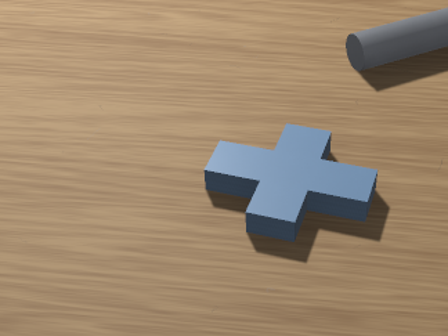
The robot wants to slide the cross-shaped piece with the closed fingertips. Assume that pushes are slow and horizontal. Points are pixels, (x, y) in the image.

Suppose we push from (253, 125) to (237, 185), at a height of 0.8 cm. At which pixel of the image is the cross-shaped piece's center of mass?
(290, 179)

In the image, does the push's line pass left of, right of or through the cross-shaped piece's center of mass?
Left of it

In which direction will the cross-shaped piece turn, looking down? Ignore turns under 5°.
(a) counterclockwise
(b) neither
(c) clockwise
a
